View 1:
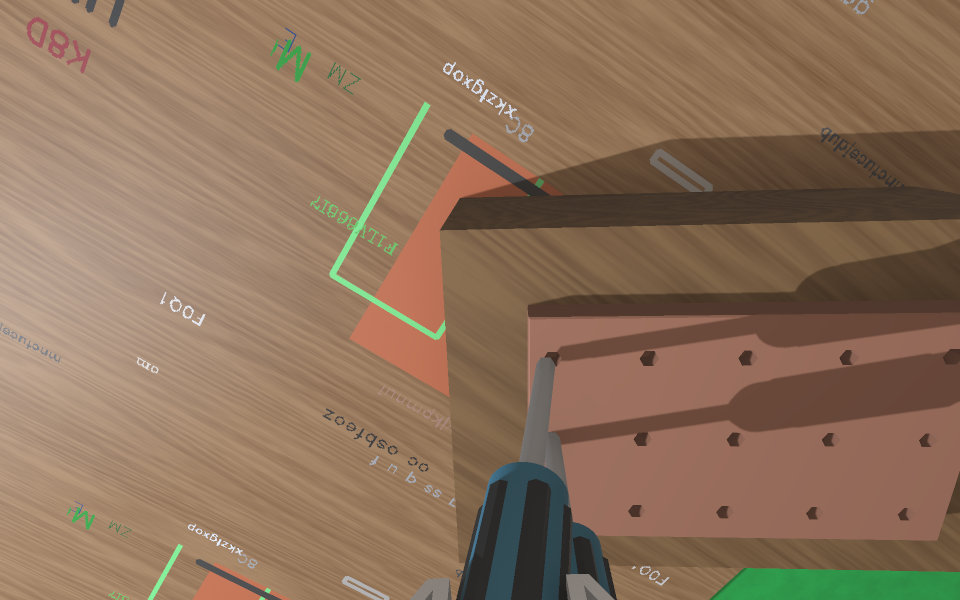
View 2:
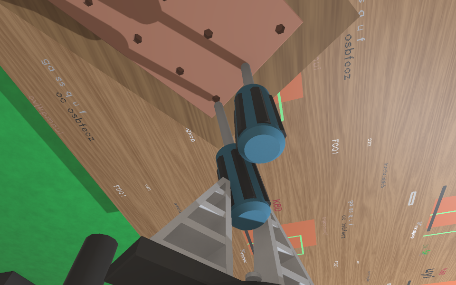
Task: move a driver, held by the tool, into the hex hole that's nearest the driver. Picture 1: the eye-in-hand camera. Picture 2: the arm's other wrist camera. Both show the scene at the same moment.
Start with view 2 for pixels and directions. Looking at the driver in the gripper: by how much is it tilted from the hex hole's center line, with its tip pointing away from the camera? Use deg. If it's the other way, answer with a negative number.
-1

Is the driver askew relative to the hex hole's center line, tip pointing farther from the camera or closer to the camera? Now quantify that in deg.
1° closer

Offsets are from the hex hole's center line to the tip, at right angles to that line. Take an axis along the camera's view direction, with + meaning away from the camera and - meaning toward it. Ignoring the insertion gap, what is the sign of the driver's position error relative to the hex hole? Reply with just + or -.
+

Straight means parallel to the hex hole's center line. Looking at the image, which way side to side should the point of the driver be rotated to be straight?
Right

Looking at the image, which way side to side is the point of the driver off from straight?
Left
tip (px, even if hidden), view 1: (545, 364)
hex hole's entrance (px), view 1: (552, 359)
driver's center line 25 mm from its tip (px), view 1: (540, 399)
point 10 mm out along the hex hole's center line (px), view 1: (554, 370)
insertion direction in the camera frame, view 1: [0.05, -0.33, 0.94]
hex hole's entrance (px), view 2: (216, 99)
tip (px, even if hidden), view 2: (218, 104)
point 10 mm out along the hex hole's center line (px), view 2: (215, 104)
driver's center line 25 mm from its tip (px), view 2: (222, 119)
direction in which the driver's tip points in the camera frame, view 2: [-0.17, -0.61, 0.78]
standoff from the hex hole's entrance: 6 mm
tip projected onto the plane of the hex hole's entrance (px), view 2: (218, 101)
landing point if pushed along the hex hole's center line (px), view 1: (544, 357)

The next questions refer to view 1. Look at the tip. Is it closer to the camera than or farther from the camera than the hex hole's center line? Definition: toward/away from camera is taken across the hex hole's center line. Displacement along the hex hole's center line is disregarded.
closer

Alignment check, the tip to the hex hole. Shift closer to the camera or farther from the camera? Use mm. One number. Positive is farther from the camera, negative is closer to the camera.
1
